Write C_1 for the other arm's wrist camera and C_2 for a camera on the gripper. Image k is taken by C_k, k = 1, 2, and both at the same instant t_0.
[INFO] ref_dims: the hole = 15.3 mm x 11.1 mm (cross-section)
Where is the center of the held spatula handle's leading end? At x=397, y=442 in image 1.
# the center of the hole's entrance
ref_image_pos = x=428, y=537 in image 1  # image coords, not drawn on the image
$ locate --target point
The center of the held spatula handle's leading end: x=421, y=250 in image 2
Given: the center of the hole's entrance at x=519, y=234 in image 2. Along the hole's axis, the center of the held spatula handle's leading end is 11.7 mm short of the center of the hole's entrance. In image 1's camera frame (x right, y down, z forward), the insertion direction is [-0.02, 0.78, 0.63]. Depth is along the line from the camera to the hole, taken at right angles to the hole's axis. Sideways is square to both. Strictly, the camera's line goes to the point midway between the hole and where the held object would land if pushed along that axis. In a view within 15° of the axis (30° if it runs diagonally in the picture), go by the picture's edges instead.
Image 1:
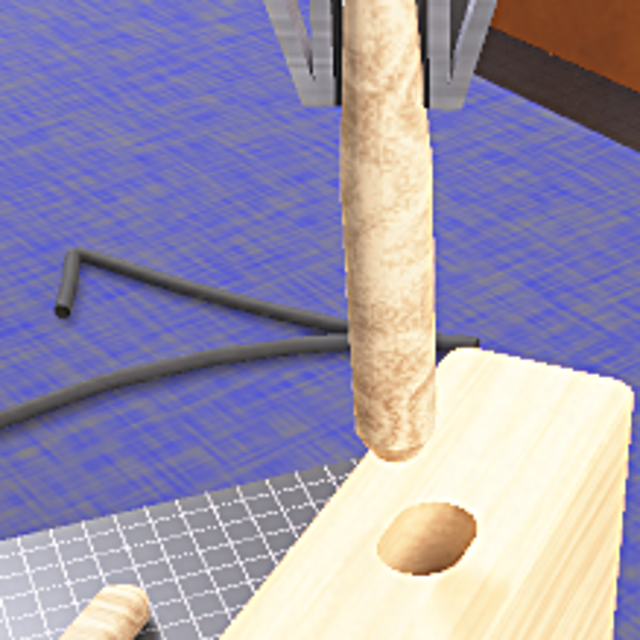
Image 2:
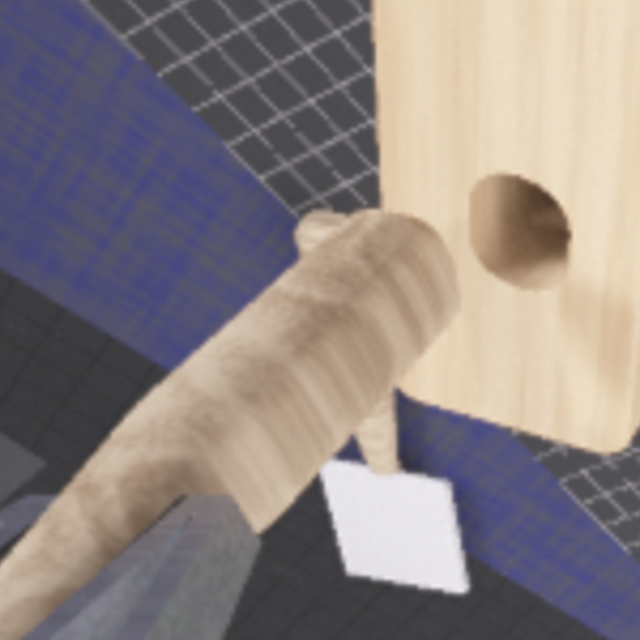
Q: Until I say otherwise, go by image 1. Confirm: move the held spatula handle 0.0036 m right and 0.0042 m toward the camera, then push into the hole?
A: Not yet. Turn the held spatula handle 22° clockwise, as seen from its tail end. Then make that move, and slide it straight in.
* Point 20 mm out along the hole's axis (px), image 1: x=426, y=404
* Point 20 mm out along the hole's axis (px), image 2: x=434, y=323
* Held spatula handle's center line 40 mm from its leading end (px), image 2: x=183, y=489
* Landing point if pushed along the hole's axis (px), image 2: x=473, y=201
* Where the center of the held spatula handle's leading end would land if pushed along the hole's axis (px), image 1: x=399, y=517
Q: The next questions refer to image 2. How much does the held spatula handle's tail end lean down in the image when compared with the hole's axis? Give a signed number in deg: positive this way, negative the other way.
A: 1
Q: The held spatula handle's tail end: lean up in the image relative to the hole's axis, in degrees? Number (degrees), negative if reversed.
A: -1
